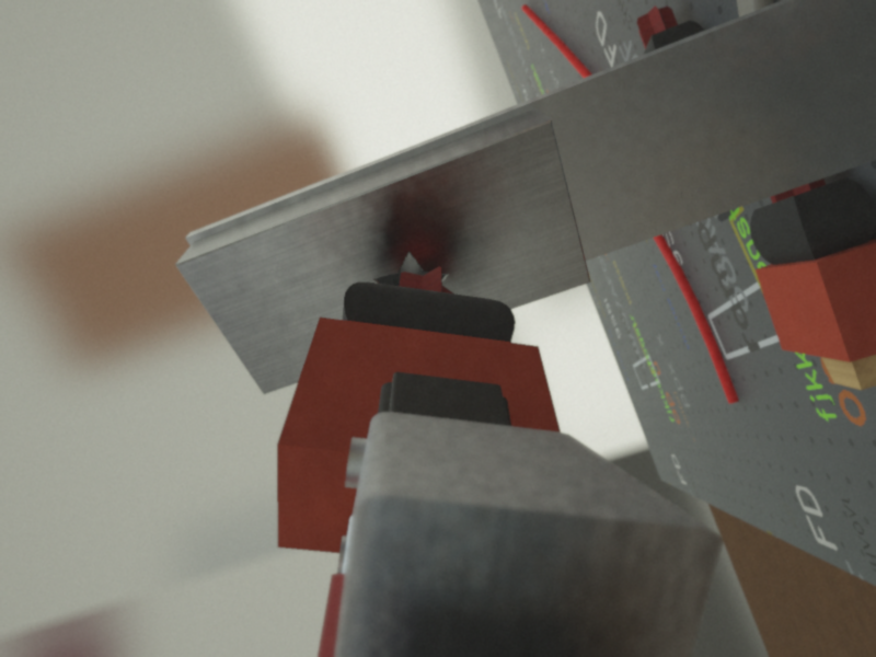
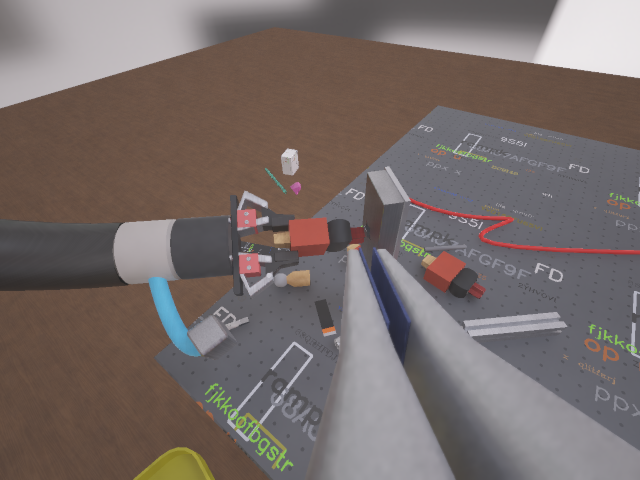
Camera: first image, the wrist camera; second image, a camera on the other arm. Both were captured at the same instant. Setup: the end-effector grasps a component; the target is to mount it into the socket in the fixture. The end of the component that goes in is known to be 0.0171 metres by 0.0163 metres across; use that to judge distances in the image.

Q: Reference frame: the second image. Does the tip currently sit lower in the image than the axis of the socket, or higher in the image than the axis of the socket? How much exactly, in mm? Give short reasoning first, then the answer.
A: Tip at (363, 234), socket at (367, 230)
Gap along the axis ≈ 4.2 mm
Pushed straight in, it lands at (367, 233)
Its miss has a component of 3.0 px toward the bottom of the picture
Scale that way ≈ 1.02 px/mm
Offset = 3.0 / 1.02 = 2.9 mm
Answer: Lower, 2.9 mm
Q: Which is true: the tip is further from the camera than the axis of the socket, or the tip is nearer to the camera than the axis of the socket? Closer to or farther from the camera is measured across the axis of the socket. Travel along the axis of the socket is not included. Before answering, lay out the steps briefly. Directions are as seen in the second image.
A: The second image: tip at (363, 234), socket at (367, 230)
The first image: tip at (425, 289), socket at (411, 287)
Let g be the gap along the axis, d the offset away from the second image's camera, and s the offset downward in the second image
s ≈ 2.9 mm
In the second image it looks 4.8 mm out along the axis: 0.97 g + 0.26 d = 4.8
In the first image it looks 3.8 mm across the axis (right is positive): 0.91 d + 0.42 s = 3.8
Solving: g = 4.2 mm, d = 2.8 mm
Answer: Further
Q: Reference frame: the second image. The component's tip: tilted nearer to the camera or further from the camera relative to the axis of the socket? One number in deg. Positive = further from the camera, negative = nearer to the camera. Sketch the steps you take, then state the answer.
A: If it were straight, the component would be seen about 76° from end-on
It's seen about 74° from end-on
Its tail end leans 76 - 74 = 2° nearer to the camera, so its tip points further from the camera
Answer: 2
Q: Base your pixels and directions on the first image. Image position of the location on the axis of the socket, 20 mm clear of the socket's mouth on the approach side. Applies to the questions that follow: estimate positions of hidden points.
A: (413, 324)
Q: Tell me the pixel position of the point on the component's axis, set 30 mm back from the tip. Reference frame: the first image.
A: (423, 355)
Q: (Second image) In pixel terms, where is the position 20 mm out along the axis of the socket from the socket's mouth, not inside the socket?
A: (347, 233)
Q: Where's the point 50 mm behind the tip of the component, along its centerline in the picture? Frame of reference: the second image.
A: (313, 238)
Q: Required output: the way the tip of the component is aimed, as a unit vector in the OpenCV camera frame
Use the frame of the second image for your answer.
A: [0.99, -0.08, 0.14]
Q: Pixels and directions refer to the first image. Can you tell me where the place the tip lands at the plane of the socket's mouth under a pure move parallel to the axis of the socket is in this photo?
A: (425, 282)
